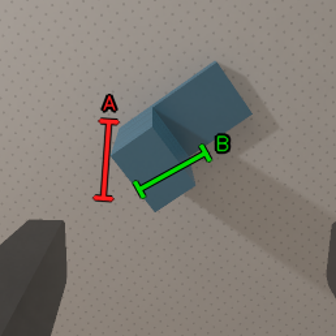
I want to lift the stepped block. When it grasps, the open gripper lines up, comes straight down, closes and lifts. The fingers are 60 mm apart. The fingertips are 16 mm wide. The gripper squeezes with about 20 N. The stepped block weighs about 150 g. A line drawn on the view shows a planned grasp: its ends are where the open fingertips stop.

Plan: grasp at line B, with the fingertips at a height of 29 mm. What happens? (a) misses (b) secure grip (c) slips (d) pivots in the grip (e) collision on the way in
b
